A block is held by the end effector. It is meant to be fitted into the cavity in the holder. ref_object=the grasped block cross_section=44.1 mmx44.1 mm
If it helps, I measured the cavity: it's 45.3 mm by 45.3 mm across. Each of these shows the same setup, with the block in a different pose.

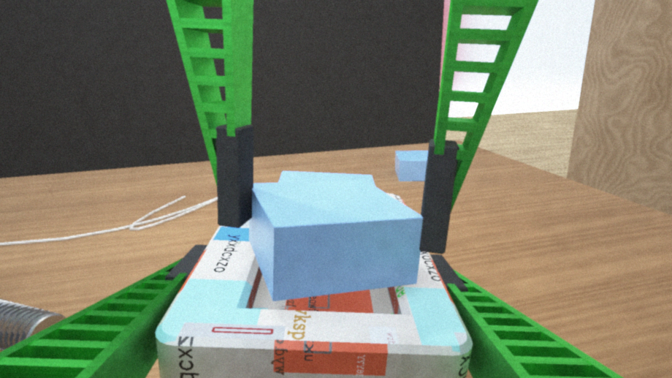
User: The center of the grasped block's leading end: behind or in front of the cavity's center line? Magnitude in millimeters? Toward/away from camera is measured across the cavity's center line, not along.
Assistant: Behind, 0.1 mm
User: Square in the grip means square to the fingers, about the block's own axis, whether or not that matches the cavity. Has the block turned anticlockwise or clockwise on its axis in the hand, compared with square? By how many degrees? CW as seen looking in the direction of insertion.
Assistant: Anticlockwise, 30°
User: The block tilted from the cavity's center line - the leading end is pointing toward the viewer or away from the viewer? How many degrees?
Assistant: Toward, 3°
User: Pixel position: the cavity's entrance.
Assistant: [324, 268]

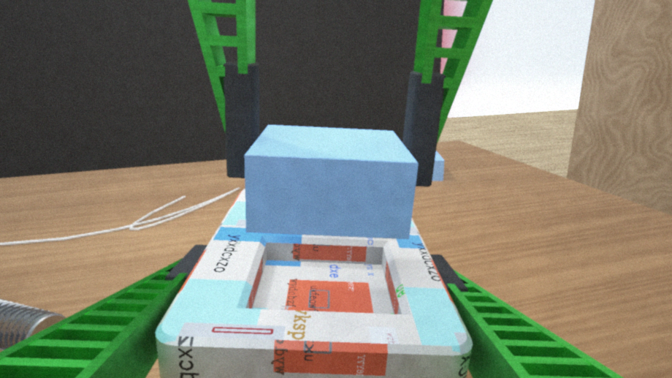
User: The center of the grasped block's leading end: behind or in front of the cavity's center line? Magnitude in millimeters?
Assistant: 0.0 mm
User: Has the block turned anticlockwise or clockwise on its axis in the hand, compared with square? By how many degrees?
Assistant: 0°
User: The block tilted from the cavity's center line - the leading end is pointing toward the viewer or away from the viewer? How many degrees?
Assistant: 0°
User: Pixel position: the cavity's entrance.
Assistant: [324, 268]

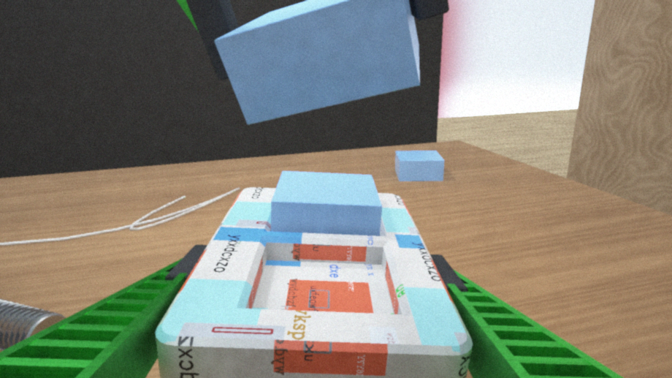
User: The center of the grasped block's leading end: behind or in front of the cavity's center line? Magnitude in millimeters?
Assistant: In front, 1.0 mm
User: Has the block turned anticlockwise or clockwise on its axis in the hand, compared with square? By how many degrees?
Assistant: Clockwise, 10°
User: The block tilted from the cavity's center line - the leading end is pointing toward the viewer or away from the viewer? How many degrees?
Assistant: Away, 10°
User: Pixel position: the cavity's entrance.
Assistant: [324, 268]

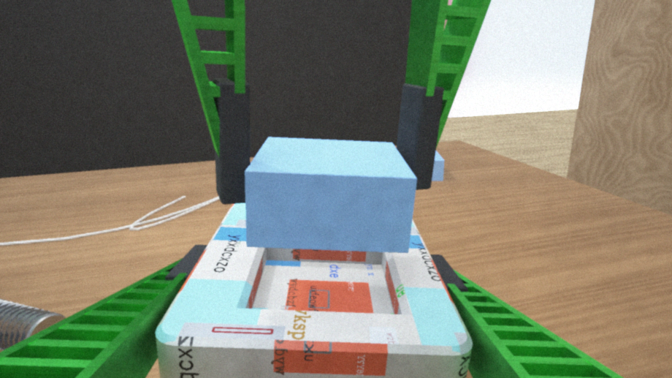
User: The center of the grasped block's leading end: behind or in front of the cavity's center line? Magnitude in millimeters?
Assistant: In front, 0.4 mm
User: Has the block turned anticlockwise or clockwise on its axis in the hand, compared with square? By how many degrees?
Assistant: Clockwise, 21°
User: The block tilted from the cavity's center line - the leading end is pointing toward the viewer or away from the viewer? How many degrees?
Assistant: 0°
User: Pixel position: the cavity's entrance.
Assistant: [324, 268]

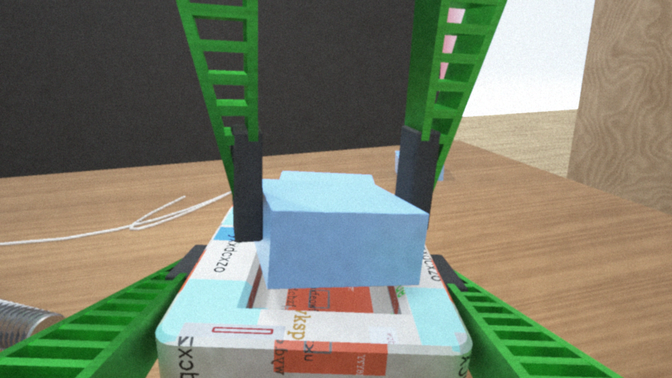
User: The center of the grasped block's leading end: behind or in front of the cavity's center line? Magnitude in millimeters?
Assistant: In front, 2.8 mm
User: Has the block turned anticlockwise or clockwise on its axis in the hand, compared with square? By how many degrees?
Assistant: 0°
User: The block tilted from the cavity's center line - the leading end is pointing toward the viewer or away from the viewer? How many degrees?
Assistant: Toward, 7°
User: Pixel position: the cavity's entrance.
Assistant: [324, 268]

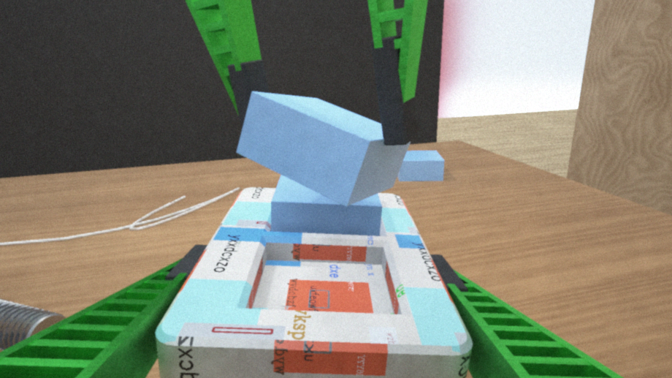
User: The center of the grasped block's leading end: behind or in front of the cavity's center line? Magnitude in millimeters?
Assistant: Behind, 24.2 mm
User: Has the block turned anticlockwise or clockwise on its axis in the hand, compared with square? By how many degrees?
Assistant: Anticlockwise, 3°
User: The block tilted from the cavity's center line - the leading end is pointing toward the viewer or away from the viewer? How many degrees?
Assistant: 0°
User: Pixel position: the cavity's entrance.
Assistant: [324, 268]

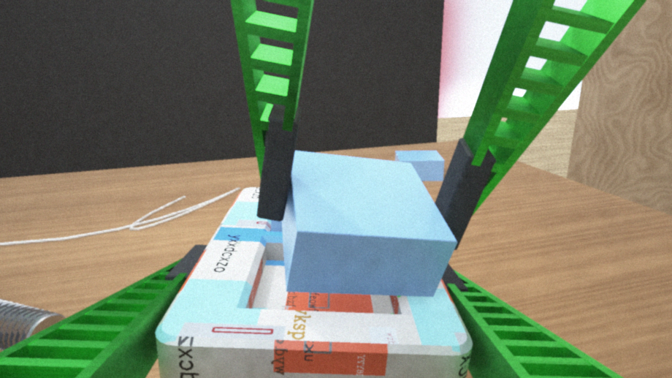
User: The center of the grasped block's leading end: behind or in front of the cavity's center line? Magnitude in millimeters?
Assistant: Behind, 0.7 mm
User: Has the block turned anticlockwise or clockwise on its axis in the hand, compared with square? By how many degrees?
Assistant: Anticlockwise, 9°
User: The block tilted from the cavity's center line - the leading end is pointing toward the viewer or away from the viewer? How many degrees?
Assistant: Away, 13°
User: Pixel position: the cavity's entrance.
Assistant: [324, 268]

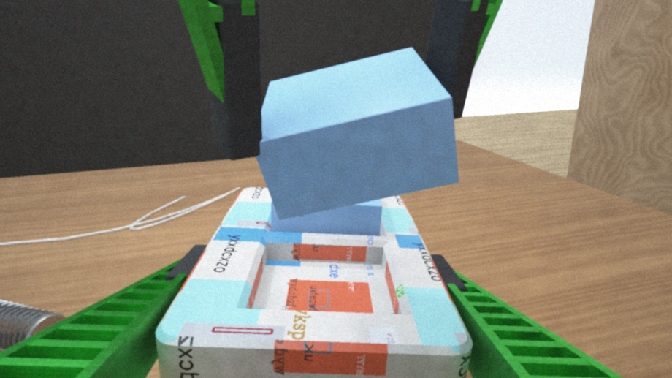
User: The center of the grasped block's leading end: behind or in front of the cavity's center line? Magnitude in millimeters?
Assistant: In front, 8.7 mm
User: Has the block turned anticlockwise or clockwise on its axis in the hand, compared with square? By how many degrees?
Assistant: Clockwise, 30°
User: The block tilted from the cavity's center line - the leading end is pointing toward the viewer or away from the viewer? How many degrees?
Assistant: Away, 14°
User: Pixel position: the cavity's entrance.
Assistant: [324, 268]
